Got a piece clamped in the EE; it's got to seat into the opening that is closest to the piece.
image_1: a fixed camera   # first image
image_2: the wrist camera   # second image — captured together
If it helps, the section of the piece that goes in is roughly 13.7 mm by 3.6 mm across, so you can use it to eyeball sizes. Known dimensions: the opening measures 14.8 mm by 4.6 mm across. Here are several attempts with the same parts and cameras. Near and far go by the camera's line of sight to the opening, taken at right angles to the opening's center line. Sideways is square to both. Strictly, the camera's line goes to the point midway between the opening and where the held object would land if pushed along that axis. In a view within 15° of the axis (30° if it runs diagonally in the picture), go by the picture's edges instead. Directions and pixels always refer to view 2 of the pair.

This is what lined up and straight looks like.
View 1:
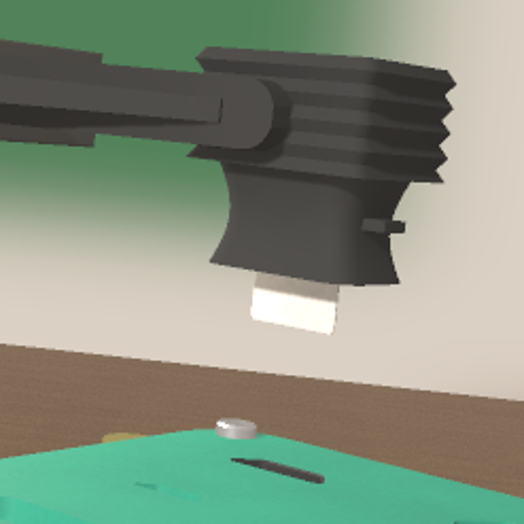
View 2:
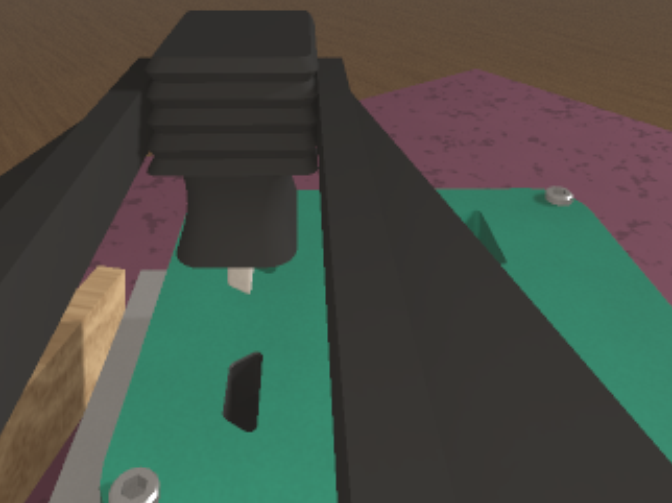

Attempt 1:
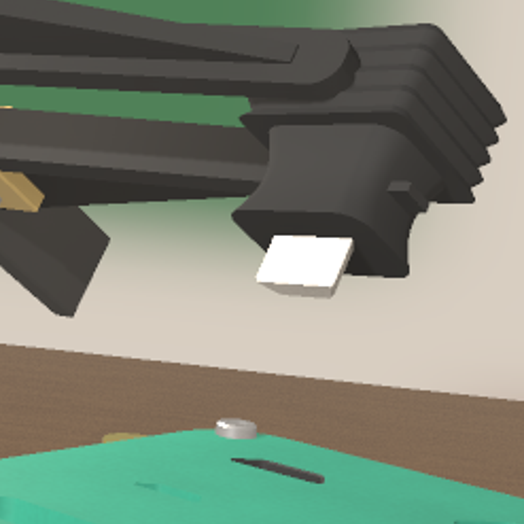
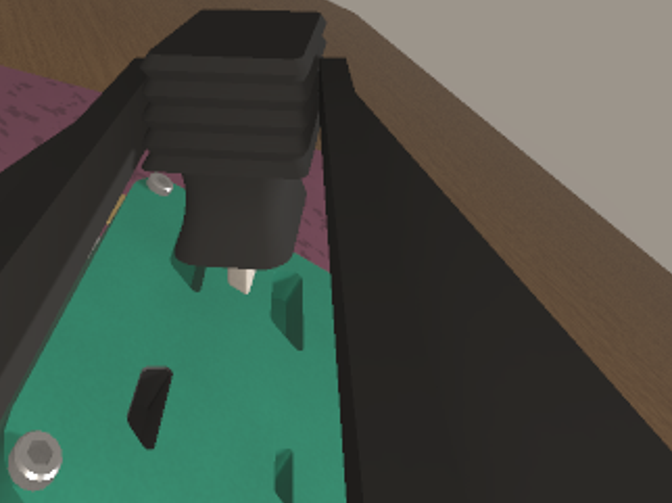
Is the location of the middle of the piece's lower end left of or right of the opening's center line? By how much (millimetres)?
Right, 1.5 mm
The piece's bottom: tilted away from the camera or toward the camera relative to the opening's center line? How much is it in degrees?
Away, 9.8°

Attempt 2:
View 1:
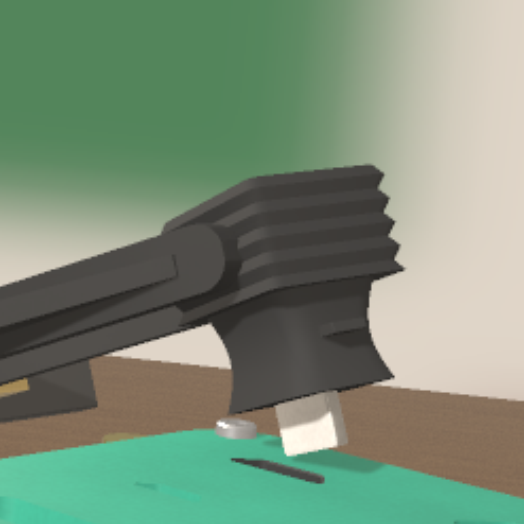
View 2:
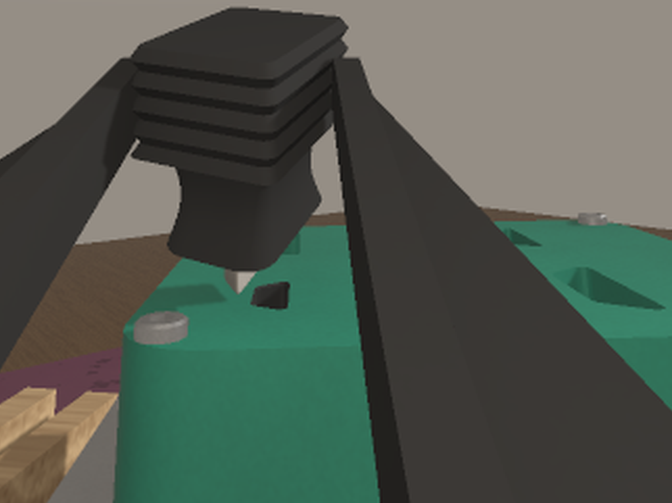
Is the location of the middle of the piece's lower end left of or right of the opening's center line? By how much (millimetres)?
Left, 3.1 mm
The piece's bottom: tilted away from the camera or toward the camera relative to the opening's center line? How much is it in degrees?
Away, 21.7°

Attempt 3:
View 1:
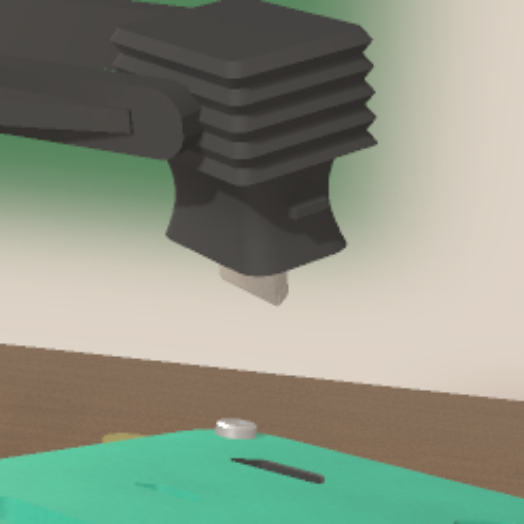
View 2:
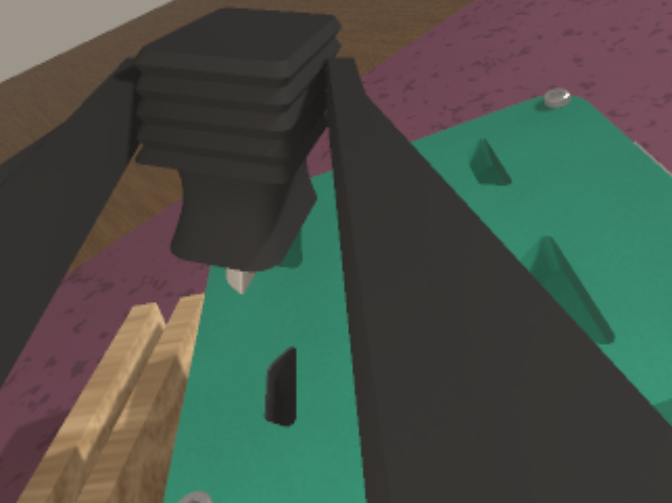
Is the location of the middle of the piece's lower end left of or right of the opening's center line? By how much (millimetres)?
Right, 2.5 mm

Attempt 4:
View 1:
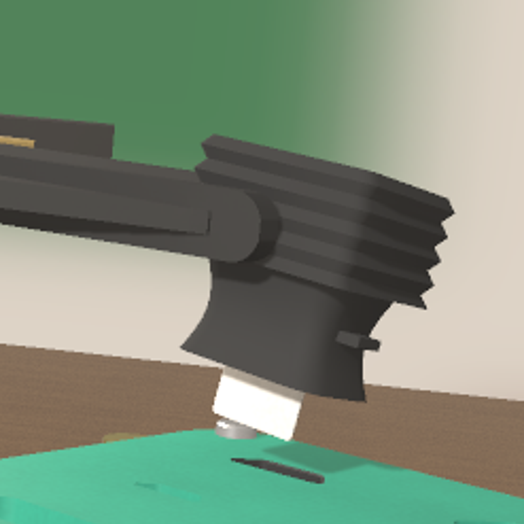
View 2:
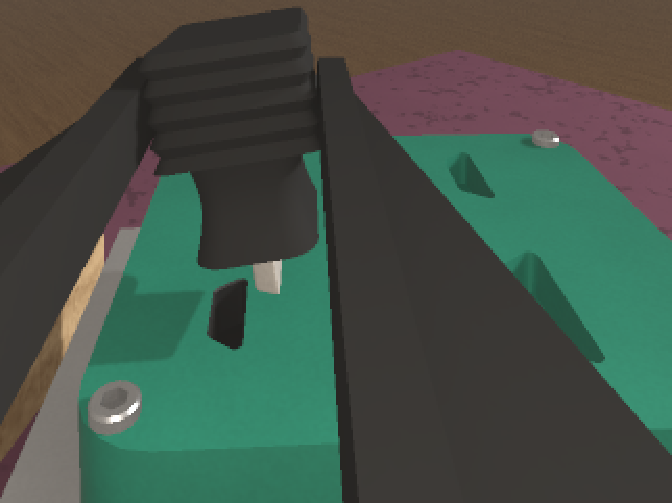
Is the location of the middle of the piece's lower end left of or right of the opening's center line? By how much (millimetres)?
Right, 6.1 mm
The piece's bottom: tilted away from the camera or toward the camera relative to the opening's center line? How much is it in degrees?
Toward, 6.0°
